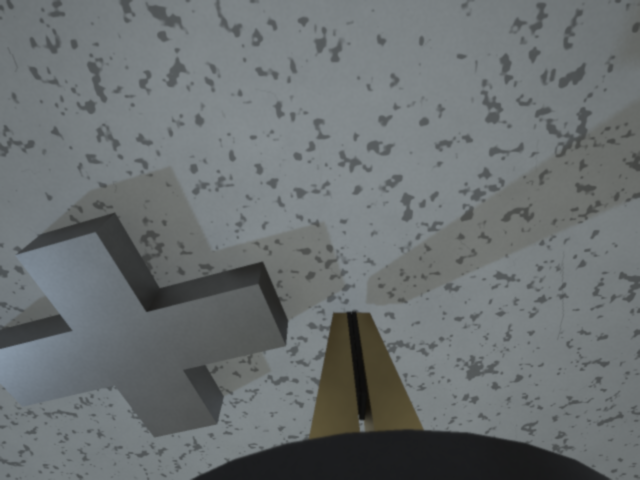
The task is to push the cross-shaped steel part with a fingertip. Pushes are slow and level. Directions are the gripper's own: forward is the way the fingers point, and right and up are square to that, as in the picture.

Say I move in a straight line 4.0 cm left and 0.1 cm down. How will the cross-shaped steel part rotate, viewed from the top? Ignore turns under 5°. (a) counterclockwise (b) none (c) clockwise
b

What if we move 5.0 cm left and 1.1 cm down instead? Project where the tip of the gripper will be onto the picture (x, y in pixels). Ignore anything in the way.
[180, 352]

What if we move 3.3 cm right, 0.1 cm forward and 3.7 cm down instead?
[444, 407]
